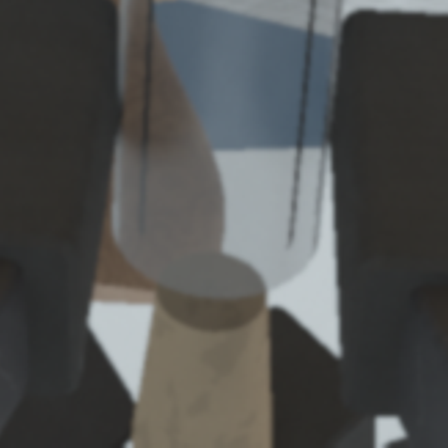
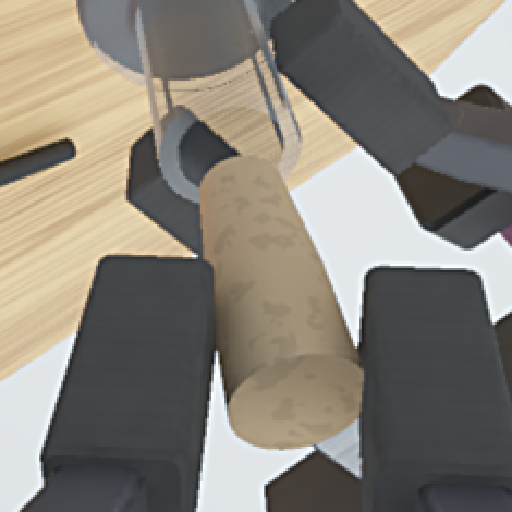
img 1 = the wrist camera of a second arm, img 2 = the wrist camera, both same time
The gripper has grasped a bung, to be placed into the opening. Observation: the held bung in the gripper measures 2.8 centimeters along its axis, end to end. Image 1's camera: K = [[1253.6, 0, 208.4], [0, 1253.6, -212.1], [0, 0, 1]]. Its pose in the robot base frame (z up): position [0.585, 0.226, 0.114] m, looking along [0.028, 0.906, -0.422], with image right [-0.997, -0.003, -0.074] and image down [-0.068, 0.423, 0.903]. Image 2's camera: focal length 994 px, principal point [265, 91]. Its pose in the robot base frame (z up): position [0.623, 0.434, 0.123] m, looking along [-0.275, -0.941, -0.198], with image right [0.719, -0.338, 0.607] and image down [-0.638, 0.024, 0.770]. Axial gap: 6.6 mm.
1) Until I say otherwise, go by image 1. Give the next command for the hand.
It's lined up and straight, so slide it straight in.
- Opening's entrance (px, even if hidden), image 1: [216, 223]
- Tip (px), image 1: [211, 290]
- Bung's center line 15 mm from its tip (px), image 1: [201, 432]
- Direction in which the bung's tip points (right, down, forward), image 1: [0.06, -0.94, -0.34]
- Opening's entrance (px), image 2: [231, 151]
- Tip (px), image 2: [241, 188]
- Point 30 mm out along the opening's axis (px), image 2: [286, 358]
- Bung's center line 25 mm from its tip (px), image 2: [290, 372]
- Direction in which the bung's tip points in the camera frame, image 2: [-0.19, -0.56, 0.80]
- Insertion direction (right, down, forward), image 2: [-0.19, -0.56, 0.80]
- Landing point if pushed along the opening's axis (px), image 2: [231, 151]
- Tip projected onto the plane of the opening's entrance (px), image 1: [216, 223]
